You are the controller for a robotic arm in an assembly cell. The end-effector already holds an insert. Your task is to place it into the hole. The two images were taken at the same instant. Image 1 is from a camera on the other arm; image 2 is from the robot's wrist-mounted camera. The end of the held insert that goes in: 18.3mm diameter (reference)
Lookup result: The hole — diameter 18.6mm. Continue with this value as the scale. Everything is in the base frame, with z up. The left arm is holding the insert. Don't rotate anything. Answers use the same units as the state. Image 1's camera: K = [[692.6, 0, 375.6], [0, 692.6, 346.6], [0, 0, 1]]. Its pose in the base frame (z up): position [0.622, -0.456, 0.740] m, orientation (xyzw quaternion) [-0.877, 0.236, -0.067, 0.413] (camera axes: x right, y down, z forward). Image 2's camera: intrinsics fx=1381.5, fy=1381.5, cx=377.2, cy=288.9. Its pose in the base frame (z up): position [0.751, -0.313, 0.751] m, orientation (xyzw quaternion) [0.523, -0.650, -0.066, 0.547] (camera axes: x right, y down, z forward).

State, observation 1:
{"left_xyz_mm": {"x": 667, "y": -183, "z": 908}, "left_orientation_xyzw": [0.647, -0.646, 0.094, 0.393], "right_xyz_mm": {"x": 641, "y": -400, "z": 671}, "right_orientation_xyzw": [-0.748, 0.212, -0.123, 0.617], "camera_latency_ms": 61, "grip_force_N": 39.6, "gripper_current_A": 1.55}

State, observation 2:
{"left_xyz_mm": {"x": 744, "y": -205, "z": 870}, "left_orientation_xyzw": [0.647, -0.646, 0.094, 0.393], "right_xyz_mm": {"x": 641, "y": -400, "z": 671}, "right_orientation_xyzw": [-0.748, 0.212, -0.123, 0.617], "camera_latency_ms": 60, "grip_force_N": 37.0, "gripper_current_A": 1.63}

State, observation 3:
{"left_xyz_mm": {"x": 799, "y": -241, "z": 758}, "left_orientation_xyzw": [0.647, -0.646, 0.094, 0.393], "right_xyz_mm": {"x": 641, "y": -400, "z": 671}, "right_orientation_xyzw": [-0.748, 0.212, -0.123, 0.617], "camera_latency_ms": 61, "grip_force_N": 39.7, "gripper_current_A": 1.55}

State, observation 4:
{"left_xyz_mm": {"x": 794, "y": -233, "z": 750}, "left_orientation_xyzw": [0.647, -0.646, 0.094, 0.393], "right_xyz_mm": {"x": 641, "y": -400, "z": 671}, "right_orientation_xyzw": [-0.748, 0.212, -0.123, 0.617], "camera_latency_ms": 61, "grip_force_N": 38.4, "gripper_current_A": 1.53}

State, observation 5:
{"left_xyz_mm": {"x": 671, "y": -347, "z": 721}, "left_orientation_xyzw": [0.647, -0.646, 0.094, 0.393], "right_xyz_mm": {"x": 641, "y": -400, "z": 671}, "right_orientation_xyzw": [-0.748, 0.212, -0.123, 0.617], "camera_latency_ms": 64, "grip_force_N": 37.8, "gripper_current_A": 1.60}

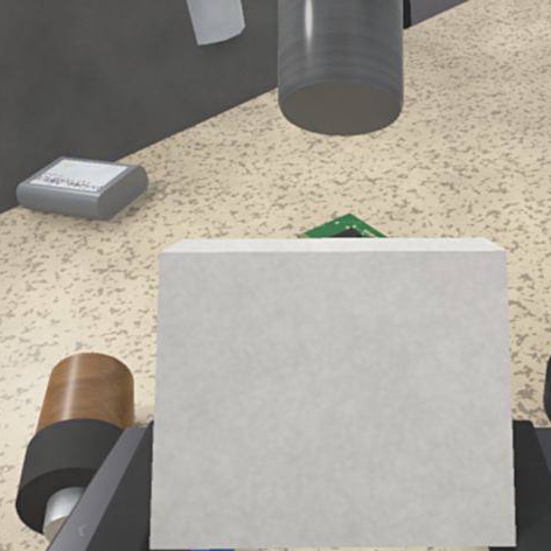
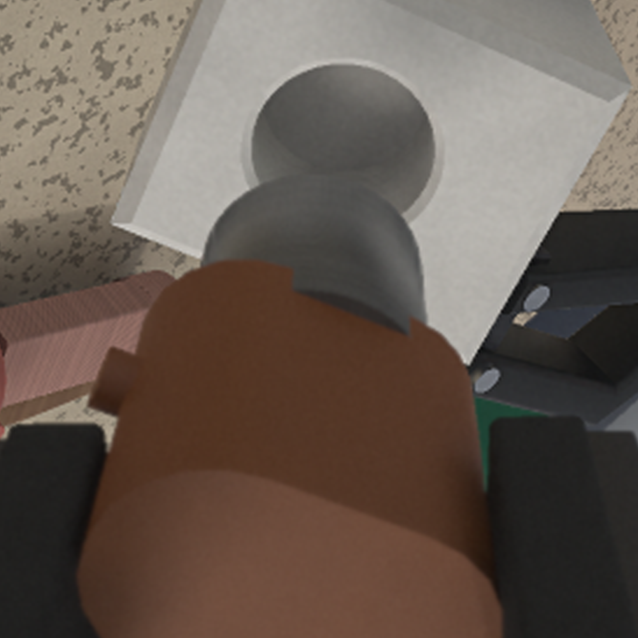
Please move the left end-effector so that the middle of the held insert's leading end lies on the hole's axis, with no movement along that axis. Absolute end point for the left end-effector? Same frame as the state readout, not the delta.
{"x": 671, "y": -349, "z": 723}
